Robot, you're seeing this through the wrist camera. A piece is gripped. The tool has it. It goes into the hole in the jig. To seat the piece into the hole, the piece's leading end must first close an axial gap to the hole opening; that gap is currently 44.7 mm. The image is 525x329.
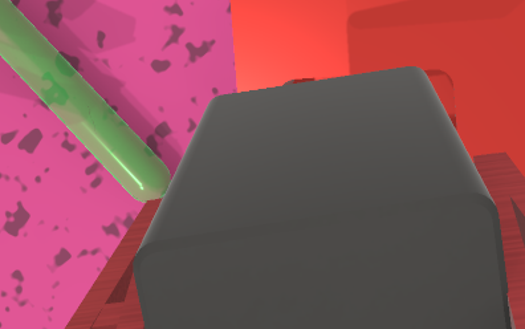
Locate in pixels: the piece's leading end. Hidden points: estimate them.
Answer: [324, 137]
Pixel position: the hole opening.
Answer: [367, 124]
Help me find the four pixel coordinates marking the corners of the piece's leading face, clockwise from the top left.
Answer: [210, 100], [421, 67], [435, 172], [229, 204]
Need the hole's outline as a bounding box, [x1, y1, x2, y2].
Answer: [277, 68, 459, 178]
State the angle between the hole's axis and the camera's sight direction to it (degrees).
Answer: 10°
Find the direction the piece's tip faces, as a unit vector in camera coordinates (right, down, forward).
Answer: [-0.03, -0.17, 0.98]
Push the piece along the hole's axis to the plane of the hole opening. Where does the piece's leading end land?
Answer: [354, 104]
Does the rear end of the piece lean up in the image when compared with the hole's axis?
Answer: no
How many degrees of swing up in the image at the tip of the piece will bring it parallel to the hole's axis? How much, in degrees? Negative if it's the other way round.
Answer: -9
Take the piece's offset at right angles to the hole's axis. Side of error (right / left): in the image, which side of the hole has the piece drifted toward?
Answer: Left
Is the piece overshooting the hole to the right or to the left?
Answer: left
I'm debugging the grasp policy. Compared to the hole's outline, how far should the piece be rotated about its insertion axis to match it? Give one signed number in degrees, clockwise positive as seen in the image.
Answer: 4°
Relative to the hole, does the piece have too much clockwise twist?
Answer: No.
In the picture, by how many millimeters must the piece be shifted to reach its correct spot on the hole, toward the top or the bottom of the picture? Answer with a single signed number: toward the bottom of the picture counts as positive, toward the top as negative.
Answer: +4.3 mm
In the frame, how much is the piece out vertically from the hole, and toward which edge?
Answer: 4.3 mm, toward the top edge
